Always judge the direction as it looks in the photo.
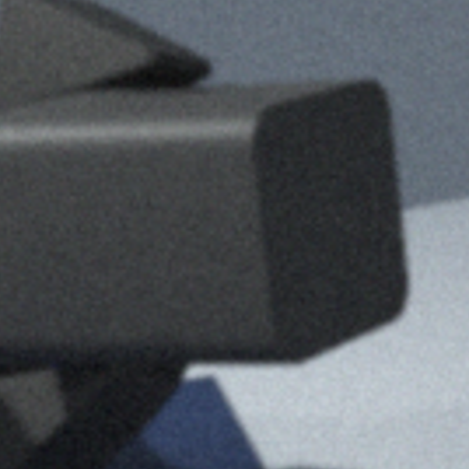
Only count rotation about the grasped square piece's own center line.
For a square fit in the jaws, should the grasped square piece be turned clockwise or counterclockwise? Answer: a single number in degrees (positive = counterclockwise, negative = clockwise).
-22
